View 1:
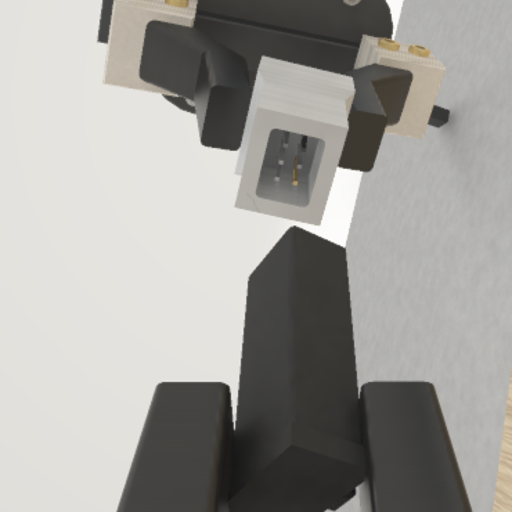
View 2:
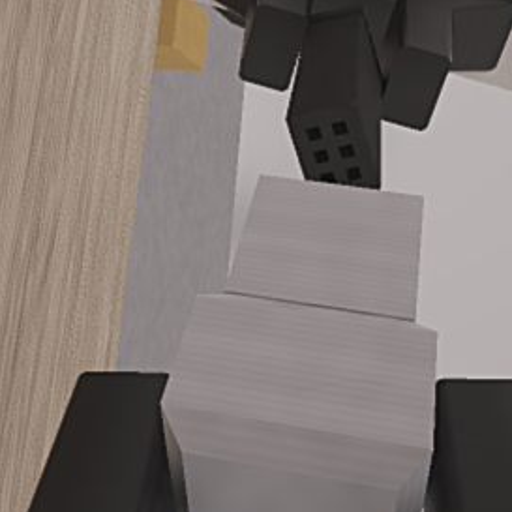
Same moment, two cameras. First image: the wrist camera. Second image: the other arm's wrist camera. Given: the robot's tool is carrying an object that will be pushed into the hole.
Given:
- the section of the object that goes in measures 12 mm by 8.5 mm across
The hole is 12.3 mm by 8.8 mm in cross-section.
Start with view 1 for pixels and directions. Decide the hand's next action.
Tilt the object's back end 2° to the left and 13° toward the viewer, pivoting on its tip. Roll it 18° anticlockwise, as seen from its back end. Shift the object 1.9 mm to the left and 4.9 mm toward the viewer. Then guide it straight in.

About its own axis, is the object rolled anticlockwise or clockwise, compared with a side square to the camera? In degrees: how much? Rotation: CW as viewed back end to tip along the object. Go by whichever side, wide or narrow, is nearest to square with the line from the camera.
31° clockwise

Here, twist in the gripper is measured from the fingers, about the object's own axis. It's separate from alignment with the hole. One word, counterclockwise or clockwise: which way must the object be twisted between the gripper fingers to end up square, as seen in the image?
counterclockwise

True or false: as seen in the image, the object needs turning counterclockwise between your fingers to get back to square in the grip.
True
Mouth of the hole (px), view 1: [289, 168]
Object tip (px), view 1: [296, 262]
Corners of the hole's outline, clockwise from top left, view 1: [271, 127], [326, 140], [307, 208], [254, 196]
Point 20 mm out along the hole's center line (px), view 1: [283, 239]
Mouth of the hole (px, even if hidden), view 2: [337, 254]
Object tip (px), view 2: [333, 154]
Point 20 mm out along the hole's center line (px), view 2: [361, 112]
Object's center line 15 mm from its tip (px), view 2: [340, 92]
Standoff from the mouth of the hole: 17.6 mm
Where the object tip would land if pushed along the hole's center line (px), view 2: [307, 282]
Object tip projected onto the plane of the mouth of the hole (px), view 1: [299, 197]

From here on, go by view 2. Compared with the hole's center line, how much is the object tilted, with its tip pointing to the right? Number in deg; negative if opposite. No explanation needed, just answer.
+3

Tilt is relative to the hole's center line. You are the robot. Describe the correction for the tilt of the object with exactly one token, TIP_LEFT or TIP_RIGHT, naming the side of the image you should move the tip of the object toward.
TIP_LEFT
